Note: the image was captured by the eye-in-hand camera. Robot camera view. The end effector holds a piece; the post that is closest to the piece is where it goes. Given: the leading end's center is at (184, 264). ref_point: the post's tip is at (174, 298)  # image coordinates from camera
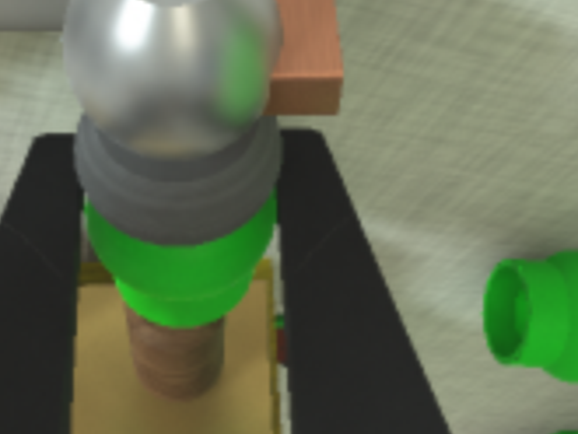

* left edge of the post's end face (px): (136, 301)
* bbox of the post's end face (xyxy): [136, 263, 213, 335]
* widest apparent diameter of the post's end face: 77 px
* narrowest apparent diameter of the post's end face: 71 px
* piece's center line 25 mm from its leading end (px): (179, 168)
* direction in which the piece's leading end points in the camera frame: [-0.03, 0.63, 0.78]
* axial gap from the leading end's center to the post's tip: 16 mm
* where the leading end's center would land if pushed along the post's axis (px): (186, 308)
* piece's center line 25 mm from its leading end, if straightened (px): (180, 182)
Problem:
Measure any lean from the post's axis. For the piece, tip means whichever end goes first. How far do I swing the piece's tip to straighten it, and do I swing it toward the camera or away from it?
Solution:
5°, away from the camera
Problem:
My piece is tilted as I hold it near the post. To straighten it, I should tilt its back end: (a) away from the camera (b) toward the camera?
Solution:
b
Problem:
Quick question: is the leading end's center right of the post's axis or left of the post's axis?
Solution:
right
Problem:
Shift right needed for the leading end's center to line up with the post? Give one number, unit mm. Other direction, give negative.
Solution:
-2
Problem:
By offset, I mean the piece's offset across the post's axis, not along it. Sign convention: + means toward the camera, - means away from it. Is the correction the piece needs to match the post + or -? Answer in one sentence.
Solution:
The correction is -.
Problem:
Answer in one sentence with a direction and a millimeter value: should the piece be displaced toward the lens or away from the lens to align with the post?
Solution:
It should be displaced 2 mm away from the lens.
